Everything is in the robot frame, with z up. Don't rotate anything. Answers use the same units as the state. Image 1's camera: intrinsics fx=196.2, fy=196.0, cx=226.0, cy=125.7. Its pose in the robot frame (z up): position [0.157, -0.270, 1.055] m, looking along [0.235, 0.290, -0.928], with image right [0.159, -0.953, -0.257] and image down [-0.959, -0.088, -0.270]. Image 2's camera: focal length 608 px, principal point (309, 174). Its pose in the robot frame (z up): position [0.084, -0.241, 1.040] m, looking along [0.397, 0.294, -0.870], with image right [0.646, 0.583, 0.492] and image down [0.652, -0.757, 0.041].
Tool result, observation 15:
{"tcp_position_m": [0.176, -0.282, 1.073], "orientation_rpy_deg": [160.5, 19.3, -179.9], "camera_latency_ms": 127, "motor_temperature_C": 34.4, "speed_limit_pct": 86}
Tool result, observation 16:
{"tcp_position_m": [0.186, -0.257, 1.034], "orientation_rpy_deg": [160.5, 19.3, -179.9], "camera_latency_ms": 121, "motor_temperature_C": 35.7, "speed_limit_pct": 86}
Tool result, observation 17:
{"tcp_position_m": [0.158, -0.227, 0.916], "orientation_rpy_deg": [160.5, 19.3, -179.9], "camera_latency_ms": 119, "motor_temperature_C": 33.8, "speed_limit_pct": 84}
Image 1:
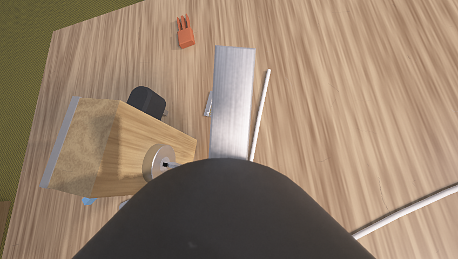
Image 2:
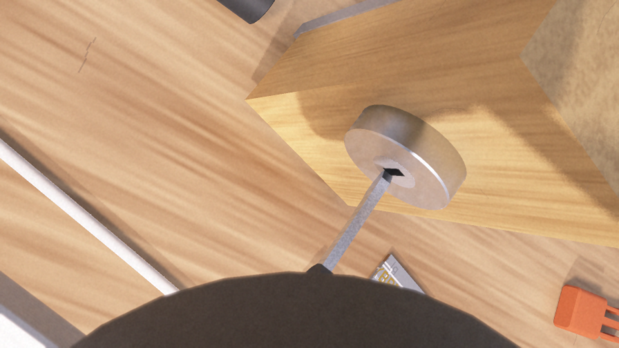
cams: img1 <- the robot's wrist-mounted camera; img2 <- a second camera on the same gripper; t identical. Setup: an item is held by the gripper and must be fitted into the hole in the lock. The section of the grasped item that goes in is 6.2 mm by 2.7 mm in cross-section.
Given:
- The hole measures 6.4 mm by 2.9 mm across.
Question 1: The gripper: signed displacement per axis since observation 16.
[-0.028, 0.030, -0.118]
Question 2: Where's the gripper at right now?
[0.158, -0.227, 0.916]
